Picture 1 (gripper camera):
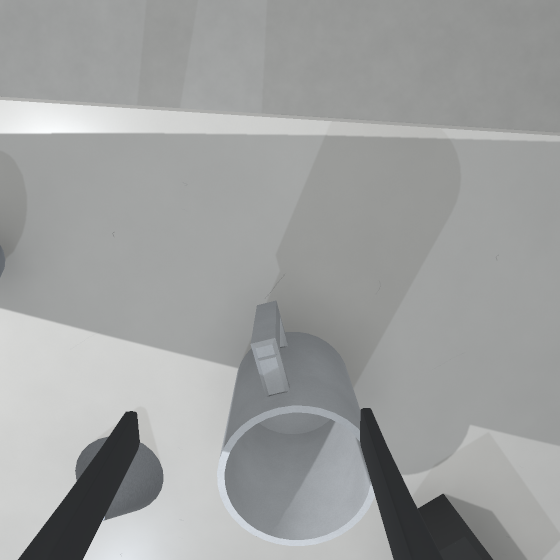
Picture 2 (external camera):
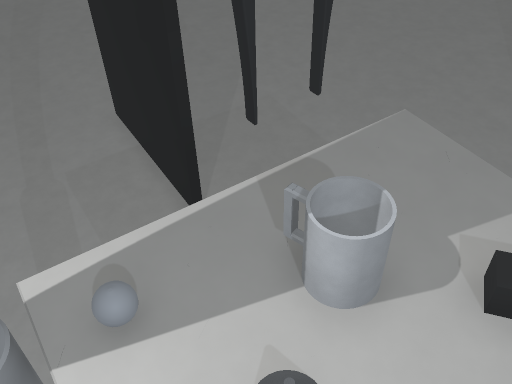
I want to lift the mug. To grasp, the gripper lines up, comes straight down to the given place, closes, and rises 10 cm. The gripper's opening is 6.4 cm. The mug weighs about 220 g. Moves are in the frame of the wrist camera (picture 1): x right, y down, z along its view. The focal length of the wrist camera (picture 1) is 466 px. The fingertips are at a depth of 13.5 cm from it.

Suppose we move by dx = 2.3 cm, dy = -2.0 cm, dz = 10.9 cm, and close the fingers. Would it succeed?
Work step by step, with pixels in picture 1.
Open fingertips: (246, 322) and (368, 321)
Their height above the table: 5.5 cm
Way in: clear.
The fingers overlap it by 2.9 cm from their tips.
Width at the pads: 1.2 cm
Once gripped, the pads press on it head-on.
Weight: about 220 g
Center of mass: (291, 408), 5.7 cm horizontally from the middle of where it's gripped
The pads can hold that.
Answer: Yes.
